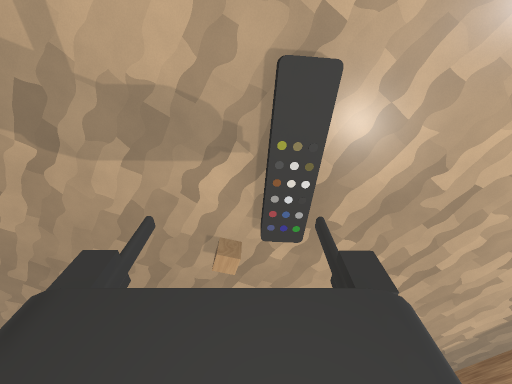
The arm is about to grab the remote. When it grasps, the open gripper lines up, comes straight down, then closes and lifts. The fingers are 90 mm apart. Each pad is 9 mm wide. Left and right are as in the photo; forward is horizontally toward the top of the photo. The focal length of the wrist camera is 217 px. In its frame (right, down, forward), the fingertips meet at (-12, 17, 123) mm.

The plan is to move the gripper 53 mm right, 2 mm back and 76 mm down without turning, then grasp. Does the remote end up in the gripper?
Yes.
